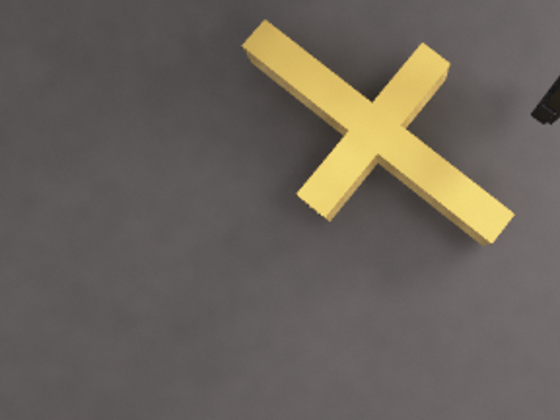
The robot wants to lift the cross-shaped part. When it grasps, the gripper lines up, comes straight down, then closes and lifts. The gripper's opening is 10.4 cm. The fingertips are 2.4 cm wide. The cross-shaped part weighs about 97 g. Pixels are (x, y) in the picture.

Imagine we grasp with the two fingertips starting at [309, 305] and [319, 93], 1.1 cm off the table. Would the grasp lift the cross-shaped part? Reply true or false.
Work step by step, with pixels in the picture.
Way in: a finger hits the cross-shaped part at [343, 84].
Answer: false
